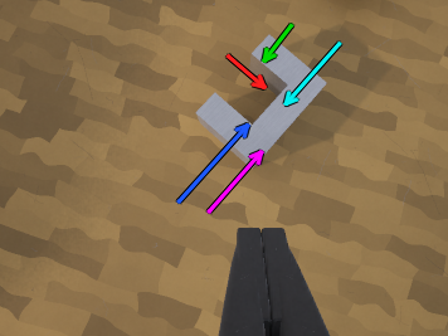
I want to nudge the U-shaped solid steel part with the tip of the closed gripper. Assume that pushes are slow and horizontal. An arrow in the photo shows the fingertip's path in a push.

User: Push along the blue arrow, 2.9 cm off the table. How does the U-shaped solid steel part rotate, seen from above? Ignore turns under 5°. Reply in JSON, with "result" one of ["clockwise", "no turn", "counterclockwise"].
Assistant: {"result": "no turn"}
